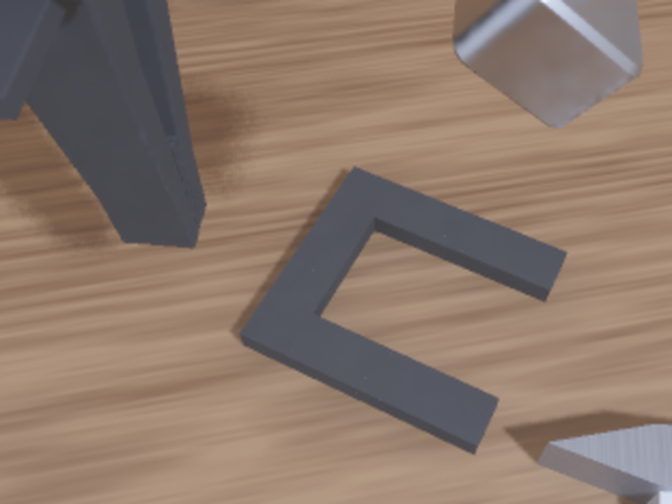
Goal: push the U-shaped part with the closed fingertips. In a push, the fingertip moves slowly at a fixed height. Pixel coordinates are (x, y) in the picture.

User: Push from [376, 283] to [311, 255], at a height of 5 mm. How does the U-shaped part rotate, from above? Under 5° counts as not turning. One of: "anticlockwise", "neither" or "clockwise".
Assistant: neither
